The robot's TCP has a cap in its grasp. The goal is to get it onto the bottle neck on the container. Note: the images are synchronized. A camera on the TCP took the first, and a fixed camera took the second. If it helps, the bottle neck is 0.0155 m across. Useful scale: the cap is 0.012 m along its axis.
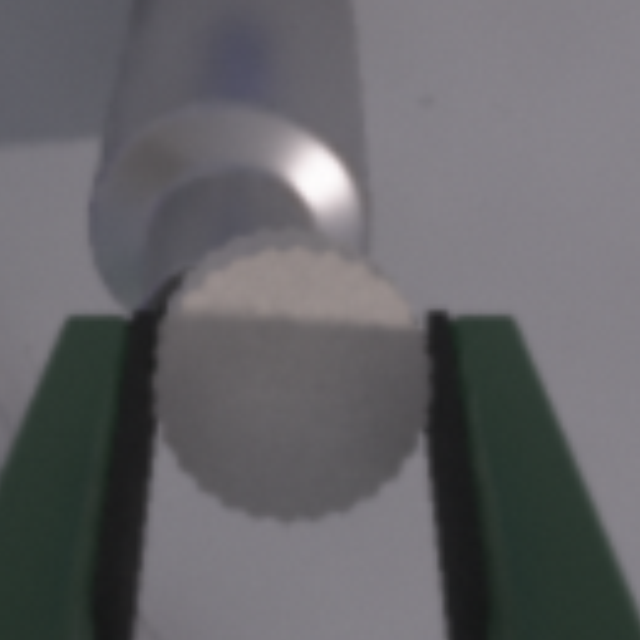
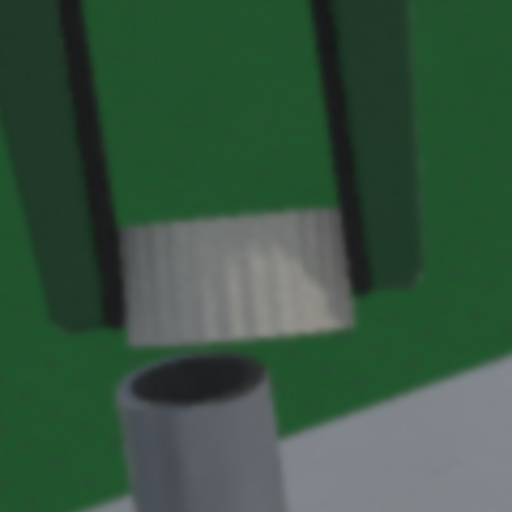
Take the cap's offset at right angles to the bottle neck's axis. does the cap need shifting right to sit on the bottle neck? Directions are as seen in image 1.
no
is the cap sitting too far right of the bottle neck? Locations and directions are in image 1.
yes
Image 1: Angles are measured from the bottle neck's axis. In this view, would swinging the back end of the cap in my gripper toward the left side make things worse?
No
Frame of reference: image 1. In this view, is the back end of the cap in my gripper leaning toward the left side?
No
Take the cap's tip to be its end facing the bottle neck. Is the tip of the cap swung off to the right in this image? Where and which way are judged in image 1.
No.
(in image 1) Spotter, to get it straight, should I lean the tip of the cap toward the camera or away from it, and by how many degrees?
Toward the camera, 18°
